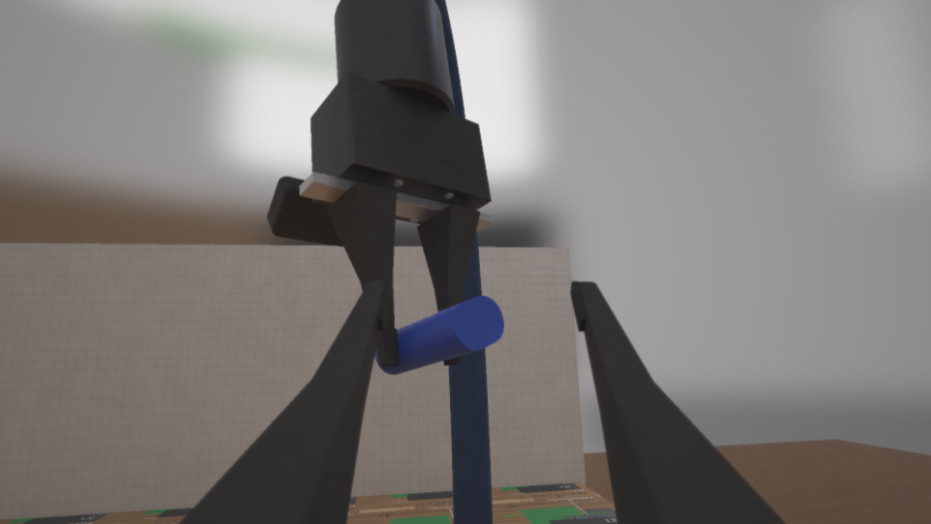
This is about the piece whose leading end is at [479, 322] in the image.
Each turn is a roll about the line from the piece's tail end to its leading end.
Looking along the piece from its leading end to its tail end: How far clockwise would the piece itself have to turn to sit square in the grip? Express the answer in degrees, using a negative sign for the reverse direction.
20.0
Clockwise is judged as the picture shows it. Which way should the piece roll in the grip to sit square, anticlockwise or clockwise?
clockwise
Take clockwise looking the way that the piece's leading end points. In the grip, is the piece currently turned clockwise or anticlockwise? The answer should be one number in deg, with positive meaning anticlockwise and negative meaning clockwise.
-20.0
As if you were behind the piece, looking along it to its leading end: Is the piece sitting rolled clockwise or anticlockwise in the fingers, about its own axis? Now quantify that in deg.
clockwise, 20.0°
